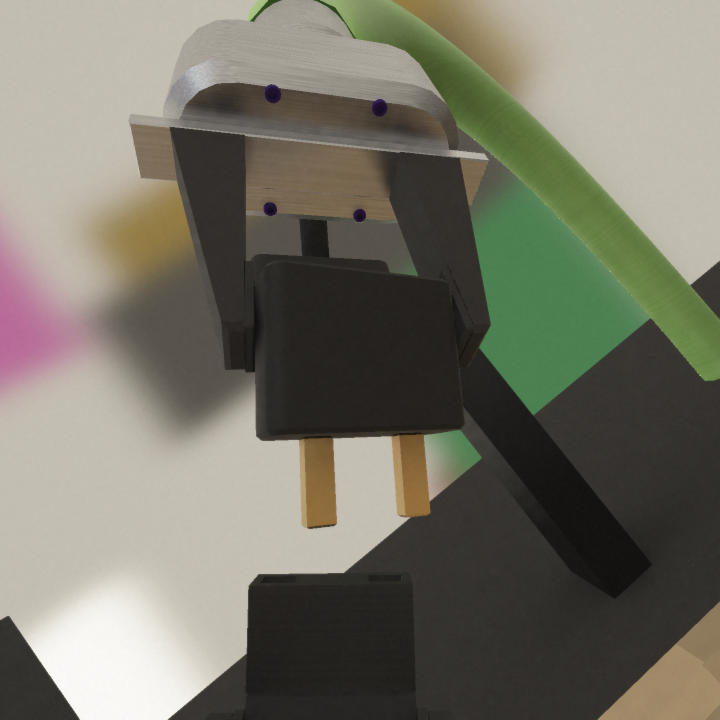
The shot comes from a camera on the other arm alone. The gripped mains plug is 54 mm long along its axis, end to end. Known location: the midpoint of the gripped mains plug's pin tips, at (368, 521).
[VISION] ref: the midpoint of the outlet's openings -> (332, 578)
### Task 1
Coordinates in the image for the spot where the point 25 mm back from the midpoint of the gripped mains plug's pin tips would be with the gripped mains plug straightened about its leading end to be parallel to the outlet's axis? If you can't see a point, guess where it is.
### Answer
(366, 404)

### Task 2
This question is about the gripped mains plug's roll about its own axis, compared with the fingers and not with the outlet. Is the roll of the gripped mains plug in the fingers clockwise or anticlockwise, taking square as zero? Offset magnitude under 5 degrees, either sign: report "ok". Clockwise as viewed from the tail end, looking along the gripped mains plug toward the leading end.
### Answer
Anticlockwise

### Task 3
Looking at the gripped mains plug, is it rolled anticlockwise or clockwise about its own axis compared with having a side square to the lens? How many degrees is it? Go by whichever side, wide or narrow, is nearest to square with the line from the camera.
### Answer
23 degrees anticlockwise

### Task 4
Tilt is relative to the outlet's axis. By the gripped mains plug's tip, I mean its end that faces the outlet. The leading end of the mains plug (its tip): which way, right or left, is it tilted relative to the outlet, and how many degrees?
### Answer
Right, 3°

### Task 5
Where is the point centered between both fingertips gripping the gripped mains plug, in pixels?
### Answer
(360, 351)

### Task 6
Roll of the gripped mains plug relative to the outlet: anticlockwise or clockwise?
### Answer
Anticlockwise

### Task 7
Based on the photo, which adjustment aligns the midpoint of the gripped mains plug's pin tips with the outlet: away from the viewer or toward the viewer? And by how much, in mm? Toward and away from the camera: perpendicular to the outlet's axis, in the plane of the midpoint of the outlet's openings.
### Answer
1 mm toward

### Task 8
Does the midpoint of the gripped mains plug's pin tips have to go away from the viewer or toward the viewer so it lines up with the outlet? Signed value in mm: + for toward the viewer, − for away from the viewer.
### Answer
1

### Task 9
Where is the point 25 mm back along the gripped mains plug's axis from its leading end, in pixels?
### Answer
(361, 404)

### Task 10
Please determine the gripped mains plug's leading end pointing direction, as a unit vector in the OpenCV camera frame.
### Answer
[0.06, 0.98, -0.21]

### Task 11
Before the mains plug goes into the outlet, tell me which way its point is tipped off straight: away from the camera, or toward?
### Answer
Toward

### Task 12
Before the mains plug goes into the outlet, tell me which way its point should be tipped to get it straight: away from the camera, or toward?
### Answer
Away

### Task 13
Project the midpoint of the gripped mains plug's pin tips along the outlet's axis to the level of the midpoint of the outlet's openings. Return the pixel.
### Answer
(369, 576)

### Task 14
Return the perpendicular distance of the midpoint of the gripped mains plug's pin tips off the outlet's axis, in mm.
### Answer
8
